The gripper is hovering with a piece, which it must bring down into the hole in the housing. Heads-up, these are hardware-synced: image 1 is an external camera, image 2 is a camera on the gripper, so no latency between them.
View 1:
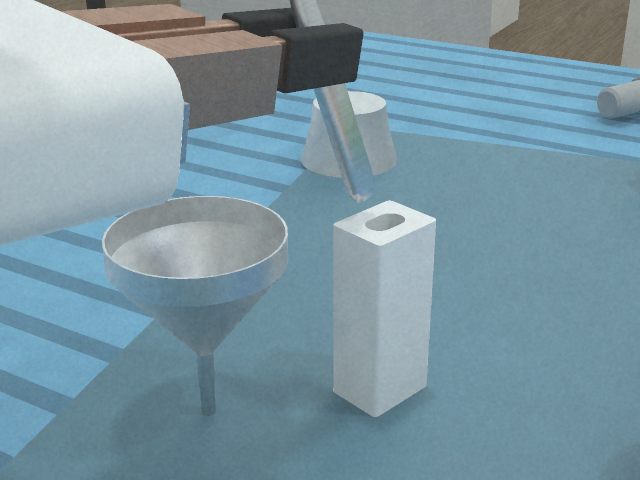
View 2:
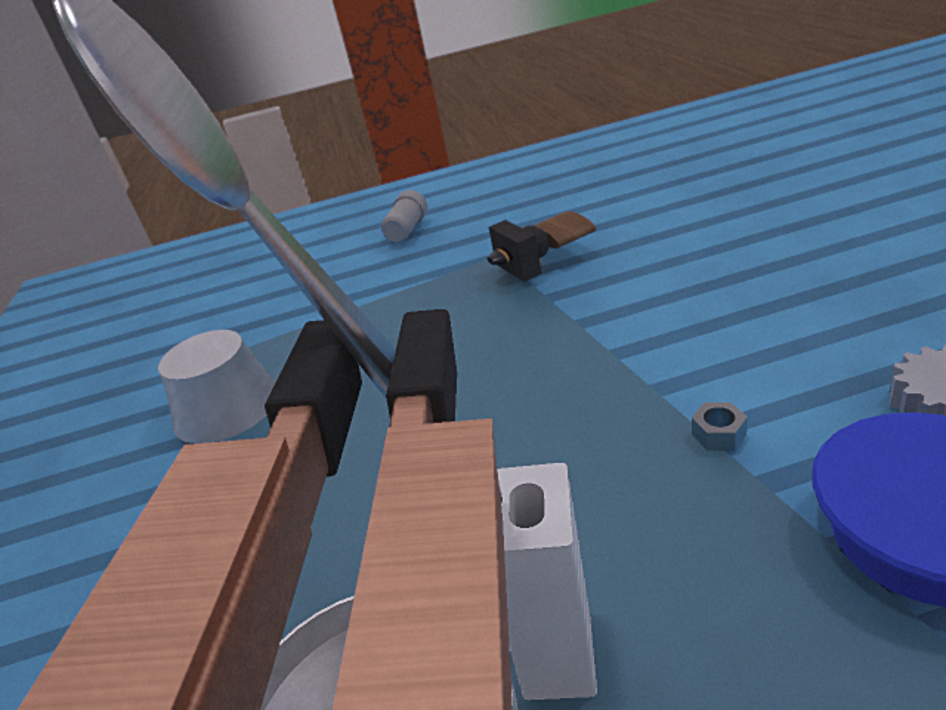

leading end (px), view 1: [364, 198]
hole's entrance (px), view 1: [385, 221]
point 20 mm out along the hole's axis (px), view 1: [386, 169]
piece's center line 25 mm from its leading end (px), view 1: [343, 132]
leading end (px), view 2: [495, 495]
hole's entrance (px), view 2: [526, 504]
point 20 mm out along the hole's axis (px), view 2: [515, 451]
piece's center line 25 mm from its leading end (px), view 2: [448, 441]
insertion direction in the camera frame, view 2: [0.18, 0.81, 0.56]
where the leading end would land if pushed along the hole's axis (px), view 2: [499, 515]
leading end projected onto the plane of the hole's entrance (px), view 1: [364, 218]
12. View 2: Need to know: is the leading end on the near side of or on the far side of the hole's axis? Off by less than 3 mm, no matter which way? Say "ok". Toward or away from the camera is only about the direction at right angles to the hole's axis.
ok
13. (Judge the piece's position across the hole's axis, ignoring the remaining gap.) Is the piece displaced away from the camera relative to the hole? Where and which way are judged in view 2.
No
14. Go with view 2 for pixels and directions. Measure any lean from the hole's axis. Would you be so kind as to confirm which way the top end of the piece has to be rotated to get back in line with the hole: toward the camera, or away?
Away
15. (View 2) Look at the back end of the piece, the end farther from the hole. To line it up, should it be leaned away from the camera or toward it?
Away
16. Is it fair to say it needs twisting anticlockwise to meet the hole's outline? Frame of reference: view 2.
No
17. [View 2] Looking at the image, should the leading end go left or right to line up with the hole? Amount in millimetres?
7.8 mm right
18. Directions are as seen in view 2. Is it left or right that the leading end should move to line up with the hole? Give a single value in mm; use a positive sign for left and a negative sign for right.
-7.8
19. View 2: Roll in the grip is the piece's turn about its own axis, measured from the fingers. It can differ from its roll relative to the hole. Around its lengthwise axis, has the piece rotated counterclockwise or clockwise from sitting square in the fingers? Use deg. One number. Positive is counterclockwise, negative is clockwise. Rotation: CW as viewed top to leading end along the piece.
6
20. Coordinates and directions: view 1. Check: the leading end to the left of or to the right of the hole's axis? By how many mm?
7.4 mm left
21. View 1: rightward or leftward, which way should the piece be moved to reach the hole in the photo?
rightward
